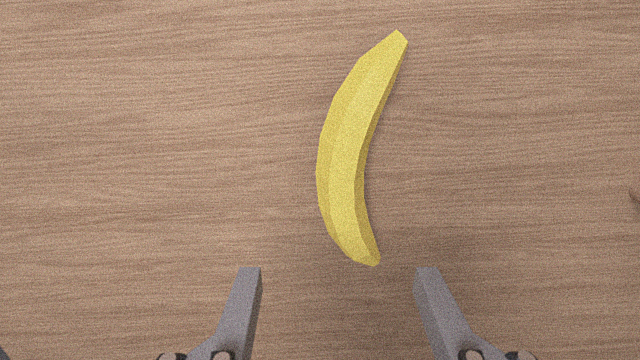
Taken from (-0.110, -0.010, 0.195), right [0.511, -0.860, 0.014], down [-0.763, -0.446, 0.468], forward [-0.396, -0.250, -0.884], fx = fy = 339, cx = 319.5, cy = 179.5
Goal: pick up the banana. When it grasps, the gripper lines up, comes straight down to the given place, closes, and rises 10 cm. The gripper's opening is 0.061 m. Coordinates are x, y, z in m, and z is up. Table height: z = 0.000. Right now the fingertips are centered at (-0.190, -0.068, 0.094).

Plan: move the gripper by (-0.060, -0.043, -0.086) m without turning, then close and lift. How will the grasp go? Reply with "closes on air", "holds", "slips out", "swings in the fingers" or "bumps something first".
slips out

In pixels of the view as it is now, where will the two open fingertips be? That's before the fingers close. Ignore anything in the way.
(295, 268) and (378, 268)

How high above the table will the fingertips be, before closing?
0.008 m

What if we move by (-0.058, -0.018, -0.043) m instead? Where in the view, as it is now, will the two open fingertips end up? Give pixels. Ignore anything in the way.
(256, 302) and (359, 301)

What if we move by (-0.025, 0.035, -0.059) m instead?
(198, 208) and (308, 208)

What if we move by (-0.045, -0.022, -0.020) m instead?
(267, 323) and (383, 322)

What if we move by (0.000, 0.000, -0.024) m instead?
(269, 241) and (400, 241)

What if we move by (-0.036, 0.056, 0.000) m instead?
(96, 285) and (249, 285)

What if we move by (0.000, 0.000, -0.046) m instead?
(274, 214) and (391, 215)

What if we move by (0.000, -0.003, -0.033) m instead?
(277, 233) and (401, 233)

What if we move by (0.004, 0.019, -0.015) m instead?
(230, 231) and (374, 231)
